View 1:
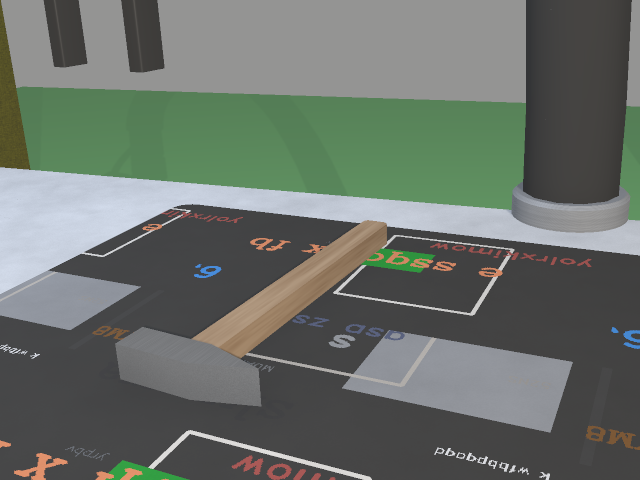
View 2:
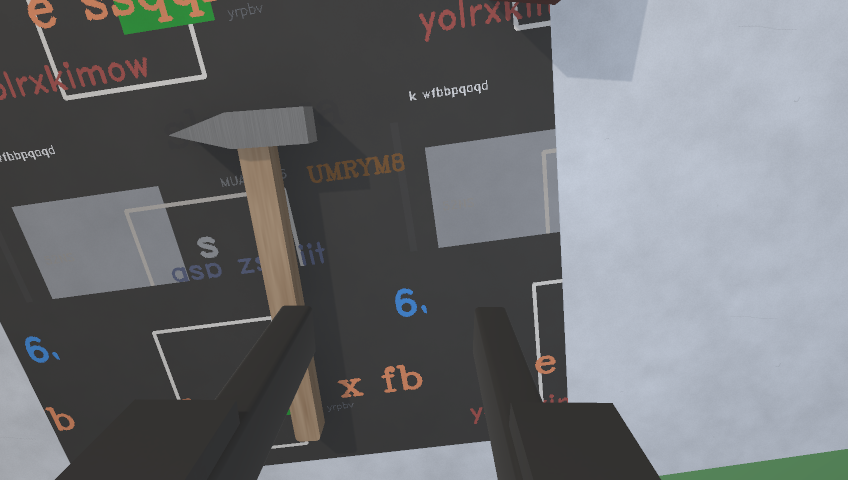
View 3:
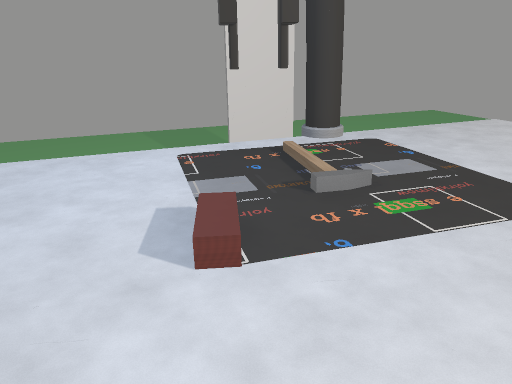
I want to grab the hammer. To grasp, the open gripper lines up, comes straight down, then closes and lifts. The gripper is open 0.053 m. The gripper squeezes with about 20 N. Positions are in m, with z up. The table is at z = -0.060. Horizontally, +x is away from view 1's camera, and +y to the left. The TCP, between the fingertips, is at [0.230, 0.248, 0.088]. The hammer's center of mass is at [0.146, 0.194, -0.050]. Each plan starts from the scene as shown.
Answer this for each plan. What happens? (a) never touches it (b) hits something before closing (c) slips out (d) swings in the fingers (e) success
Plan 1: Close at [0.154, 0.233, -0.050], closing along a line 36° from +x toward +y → b
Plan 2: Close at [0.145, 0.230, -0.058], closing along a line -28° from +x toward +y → e
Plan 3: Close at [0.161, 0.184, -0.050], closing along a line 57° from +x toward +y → e
